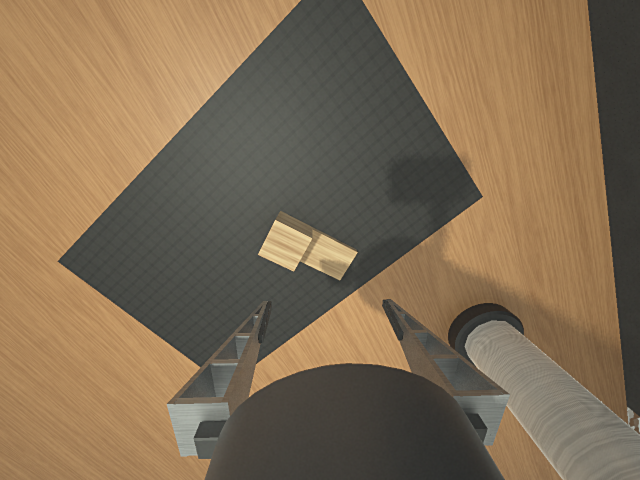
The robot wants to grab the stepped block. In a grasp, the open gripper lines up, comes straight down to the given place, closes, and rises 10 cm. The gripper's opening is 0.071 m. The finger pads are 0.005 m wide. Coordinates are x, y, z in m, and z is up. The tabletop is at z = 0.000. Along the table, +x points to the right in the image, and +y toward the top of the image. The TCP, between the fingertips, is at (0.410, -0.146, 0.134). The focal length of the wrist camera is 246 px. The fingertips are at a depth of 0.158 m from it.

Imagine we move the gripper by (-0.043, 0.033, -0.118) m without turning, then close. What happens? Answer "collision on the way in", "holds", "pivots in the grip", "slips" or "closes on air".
slips
